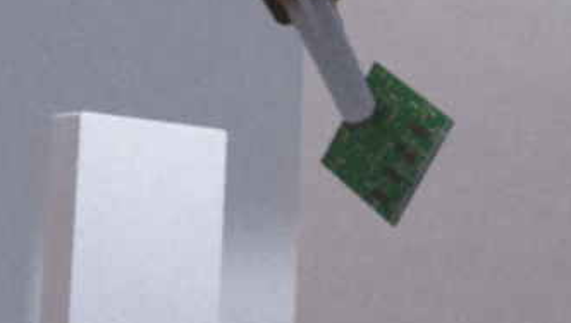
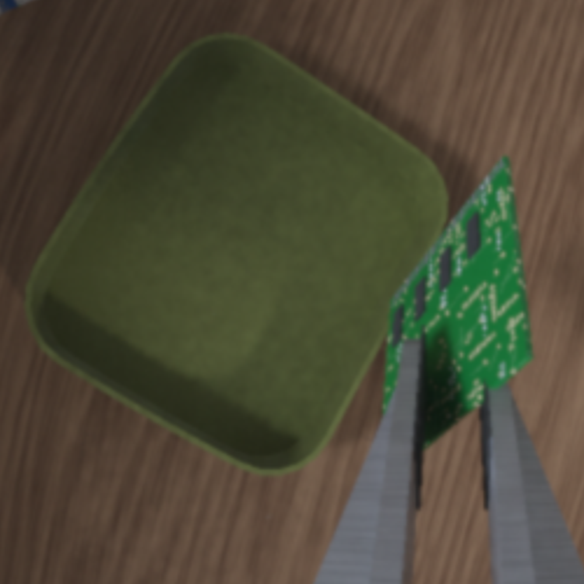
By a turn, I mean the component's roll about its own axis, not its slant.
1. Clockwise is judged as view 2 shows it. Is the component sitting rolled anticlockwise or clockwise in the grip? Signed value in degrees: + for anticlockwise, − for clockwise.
-30

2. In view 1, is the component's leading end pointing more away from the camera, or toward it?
toward

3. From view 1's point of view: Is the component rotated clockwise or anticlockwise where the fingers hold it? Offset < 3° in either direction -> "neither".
anticlockwise

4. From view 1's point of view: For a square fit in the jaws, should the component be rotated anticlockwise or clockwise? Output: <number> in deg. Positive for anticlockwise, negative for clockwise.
-30
